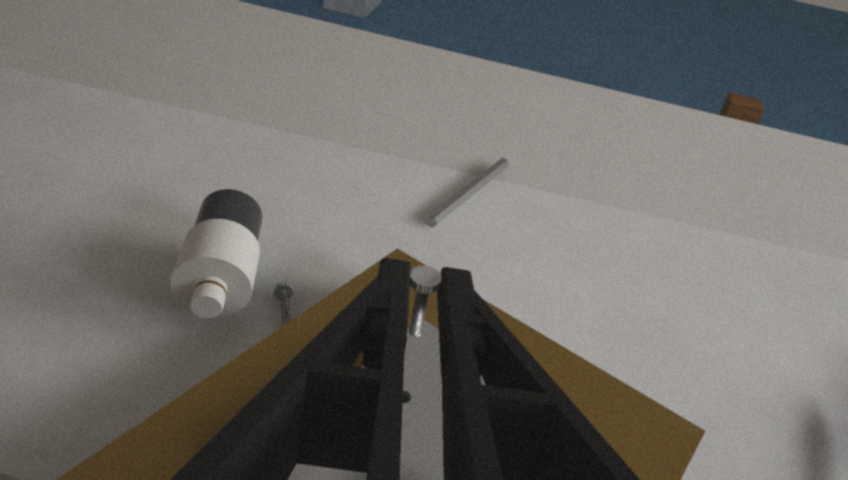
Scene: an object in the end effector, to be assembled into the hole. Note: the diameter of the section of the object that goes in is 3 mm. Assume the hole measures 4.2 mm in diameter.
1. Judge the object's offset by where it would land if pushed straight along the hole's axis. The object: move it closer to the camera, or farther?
Farther
